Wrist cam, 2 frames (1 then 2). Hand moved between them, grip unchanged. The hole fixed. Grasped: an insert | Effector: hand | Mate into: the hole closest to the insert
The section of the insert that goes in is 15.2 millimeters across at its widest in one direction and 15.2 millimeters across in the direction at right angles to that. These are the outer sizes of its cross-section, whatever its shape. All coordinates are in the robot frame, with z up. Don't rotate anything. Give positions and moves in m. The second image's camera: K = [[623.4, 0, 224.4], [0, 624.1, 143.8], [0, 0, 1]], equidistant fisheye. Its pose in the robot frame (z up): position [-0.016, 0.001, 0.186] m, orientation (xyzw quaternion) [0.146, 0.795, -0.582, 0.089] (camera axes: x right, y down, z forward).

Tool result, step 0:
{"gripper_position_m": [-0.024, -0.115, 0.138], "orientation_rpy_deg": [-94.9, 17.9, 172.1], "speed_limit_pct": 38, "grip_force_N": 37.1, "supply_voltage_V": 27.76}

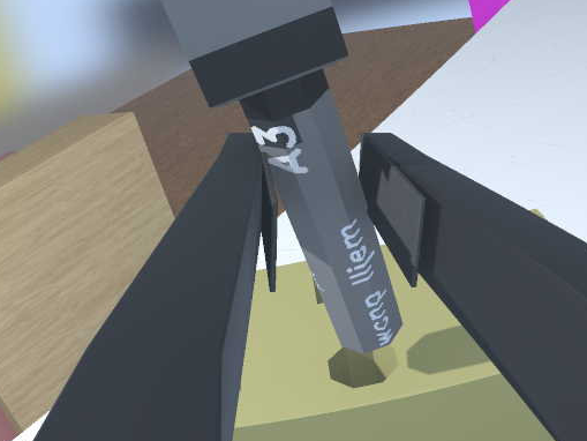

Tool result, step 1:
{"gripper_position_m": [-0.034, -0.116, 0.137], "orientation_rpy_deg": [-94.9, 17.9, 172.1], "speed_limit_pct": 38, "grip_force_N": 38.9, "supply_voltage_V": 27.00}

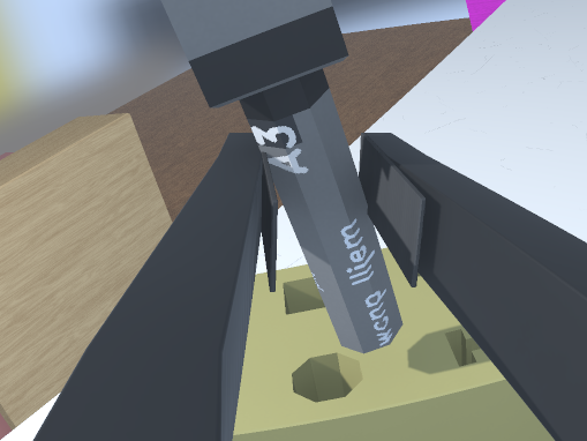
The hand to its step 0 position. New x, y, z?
[-0.024, -0.115, 0.138]
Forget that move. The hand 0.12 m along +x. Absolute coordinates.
[0.086, -0.116, 0.137]
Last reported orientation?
[-94.9, 17.9, 172.1]
